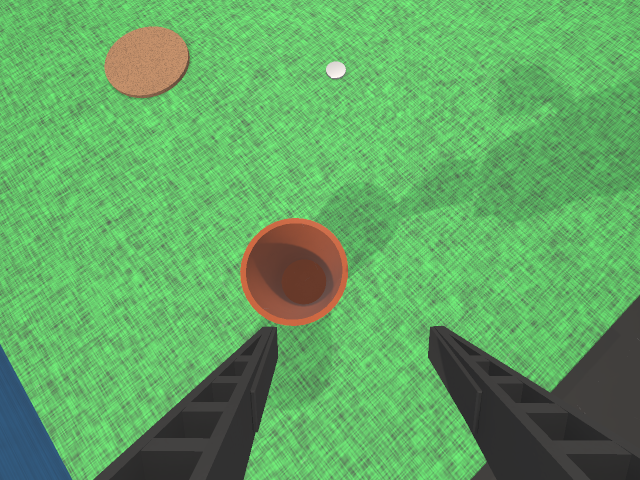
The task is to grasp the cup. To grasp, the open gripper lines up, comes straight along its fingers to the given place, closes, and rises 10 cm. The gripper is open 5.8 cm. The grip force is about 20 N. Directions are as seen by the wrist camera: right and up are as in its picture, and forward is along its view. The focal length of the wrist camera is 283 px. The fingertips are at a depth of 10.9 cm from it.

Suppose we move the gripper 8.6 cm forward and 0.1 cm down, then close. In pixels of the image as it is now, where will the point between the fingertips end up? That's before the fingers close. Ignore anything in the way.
[337, 299]

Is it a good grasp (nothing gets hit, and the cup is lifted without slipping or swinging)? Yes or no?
No

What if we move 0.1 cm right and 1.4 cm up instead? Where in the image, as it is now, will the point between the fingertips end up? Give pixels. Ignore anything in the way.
[354, 304]

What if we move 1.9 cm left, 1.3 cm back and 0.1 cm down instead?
[301, 359]

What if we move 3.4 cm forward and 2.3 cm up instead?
[344, 271]

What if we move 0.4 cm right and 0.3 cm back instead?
[363, 344]

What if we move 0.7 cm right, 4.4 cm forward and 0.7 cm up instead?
[356, 300]

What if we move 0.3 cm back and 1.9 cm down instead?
[353, 395]

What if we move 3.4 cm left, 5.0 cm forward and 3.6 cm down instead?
[282, 373]

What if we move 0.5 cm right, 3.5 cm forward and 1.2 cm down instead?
[354, 340]
